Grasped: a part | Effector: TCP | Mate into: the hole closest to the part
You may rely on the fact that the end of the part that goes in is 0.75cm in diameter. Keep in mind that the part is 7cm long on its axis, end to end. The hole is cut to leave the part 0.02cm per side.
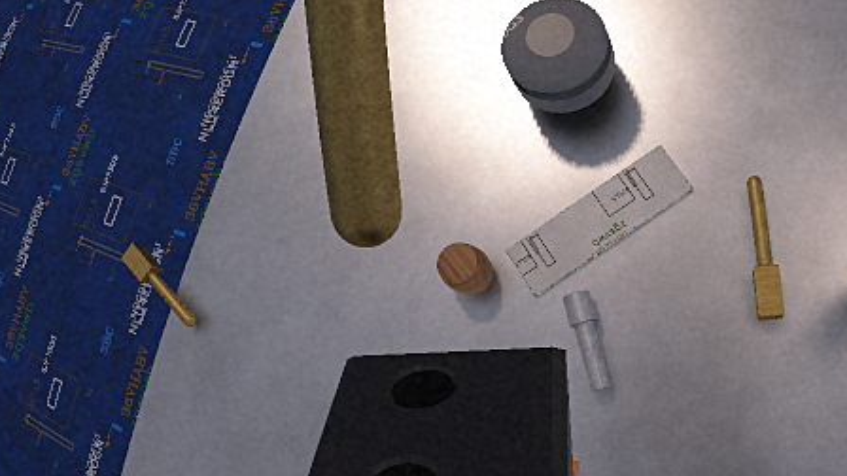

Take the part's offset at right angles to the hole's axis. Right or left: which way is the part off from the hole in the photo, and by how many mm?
Left, 3 mm
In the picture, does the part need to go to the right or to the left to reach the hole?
It needs to go to the right.
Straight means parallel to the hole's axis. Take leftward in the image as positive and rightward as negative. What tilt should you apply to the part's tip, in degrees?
-3°
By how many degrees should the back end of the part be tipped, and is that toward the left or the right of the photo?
3°, toward the left.
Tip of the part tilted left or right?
Left
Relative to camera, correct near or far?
Far
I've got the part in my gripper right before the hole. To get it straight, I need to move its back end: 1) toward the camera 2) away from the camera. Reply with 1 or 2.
1
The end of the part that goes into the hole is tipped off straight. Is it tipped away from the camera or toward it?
toward
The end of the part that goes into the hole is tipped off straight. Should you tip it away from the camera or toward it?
away
